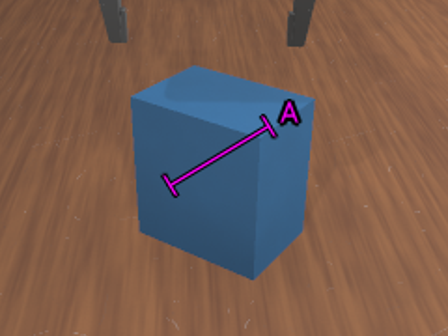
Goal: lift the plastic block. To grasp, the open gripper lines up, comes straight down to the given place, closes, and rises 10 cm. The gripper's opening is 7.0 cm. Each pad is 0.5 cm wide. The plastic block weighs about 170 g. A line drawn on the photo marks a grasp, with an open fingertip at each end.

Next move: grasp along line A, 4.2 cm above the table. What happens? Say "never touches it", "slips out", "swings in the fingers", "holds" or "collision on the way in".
holds
